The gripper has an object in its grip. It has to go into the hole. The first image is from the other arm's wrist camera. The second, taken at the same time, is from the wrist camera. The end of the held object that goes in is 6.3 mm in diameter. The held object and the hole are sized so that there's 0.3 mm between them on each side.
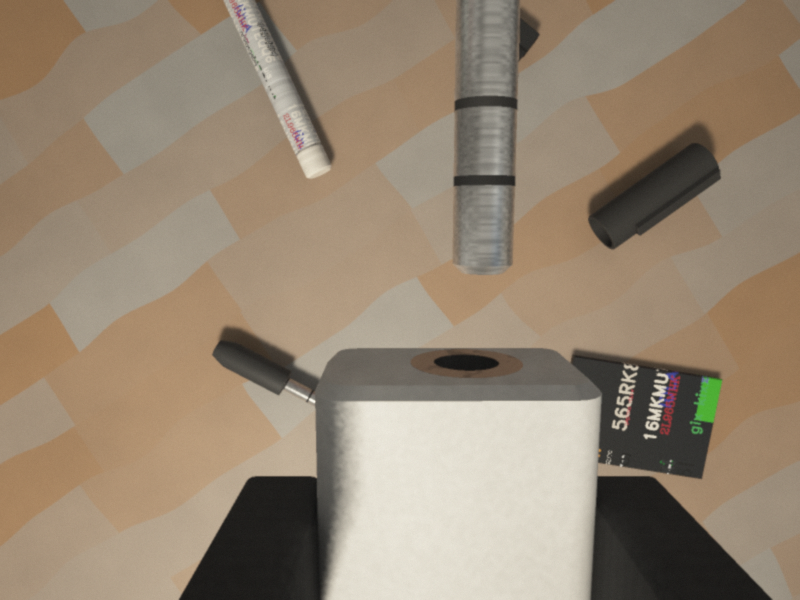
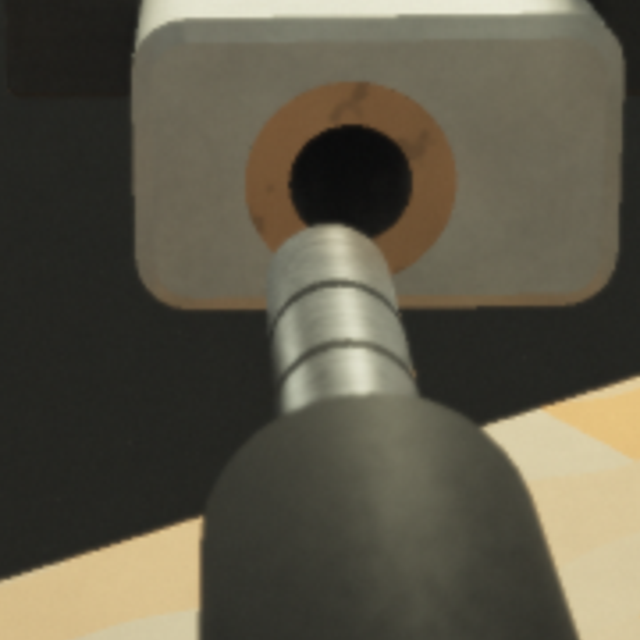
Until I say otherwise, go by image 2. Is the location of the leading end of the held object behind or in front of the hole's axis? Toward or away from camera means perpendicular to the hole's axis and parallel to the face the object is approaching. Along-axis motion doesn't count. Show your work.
Image 2: leading end at [327, 277], hole at [350, 183]
Image 1: leading end at [482, 272], hole at [466, 362]
Let g be the gap along the axis, d the offset away from image 2's camera, and s the offset to the right in image 2
s ≈ -2.1 mm
In image 2 it looks 4.5 mm out along the axis: 0.3 g + 0.95 d + 0.03 s = 4.5
In image 1 it looks 9.5 mm out along the axis: 0.97 g + 0.24 d - 0.07 s = 9.5
Solving: g = 9.2 mm, d = 1.9 mm
=> Behind
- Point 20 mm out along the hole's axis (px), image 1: [469, 167]
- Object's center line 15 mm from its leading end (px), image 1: [485, 126]
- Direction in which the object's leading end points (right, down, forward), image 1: [0.00, 0.99, 0.15]
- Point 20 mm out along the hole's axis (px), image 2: [378, 313]
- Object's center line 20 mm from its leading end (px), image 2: [352, 440]
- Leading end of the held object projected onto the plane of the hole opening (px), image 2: [318, 221]
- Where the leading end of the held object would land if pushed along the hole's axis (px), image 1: [480, 357]
